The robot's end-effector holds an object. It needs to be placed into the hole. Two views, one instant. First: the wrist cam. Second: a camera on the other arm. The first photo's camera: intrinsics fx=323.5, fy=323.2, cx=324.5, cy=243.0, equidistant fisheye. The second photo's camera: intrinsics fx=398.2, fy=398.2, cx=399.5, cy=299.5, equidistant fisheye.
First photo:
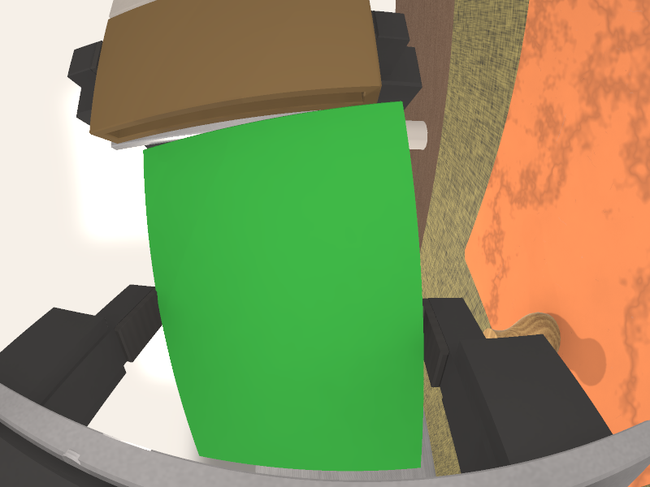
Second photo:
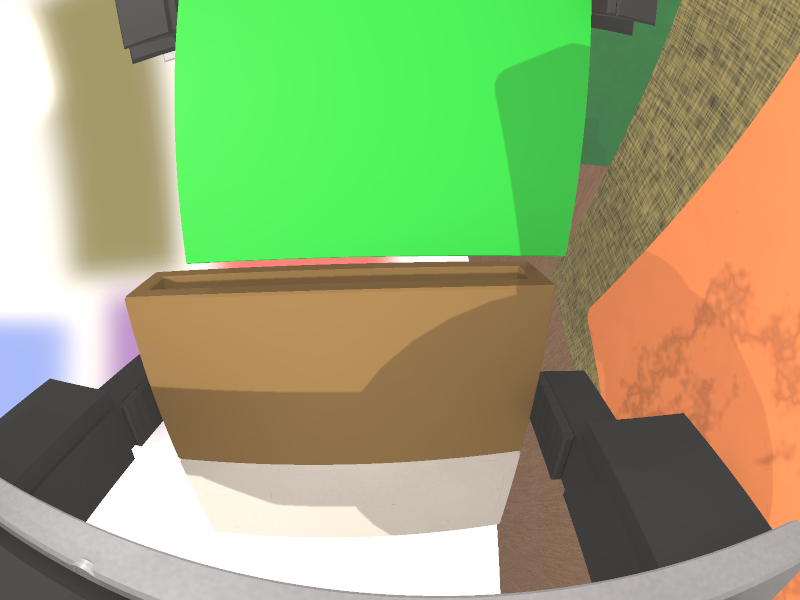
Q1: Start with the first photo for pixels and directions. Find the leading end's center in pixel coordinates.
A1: (258, 123)
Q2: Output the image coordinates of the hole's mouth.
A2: (221, 112)
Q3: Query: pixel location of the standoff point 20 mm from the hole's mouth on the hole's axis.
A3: (222, 192)
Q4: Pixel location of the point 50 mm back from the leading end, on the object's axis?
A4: (280, 332)
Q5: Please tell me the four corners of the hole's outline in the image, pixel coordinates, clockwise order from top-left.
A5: (105, 134), (364, 92), (362, 102), (119, 139)
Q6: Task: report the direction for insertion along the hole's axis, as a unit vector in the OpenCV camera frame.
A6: [-0.06, -1.00, -0.05]
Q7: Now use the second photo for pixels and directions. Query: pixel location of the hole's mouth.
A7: (333, 275)
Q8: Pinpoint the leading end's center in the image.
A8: (387, 252)
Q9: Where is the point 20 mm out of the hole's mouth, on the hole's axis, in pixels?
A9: (328, 157)
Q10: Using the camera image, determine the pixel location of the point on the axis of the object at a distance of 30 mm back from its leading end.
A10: (396, 68)
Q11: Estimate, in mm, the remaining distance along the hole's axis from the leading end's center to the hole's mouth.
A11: 4.1 mm
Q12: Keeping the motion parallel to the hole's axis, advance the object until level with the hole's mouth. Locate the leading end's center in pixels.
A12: (387, 275)
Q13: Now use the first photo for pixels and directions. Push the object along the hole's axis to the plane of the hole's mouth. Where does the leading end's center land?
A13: (258, 108)
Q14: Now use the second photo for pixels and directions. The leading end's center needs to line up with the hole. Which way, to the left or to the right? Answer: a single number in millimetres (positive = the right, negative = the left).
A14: -9.3
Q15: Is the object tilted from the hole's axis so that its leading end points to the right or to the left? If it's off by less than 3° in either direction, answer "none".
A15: none
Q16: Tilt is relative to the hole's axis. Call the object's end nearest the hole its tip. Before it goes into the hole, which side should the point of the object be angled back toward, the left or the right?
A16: It should be angled back toward the right.
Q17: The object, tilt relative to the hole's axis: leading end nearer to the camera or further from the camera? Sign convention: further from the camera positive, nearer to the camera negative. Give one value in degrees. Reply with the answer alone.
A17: 1
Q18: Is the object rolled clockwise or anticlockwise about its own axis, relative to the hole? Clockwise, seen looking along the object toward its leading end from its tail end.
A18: Anticlockwise
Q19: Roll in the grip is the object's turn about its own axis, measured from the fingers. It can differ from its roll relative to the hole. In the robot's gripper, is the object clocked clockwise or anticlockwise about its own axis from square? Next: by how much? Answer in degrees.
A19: Anticlockwise, 5°
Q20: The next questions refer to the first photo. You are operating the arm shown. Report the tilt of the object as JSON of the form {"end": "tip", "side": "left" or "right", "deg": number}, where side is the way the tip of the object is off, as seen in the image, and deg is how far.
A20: {"end": "tip", "side": "left", "deg": 2}
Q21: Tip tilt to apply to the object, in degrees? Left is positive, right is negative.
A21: -2°
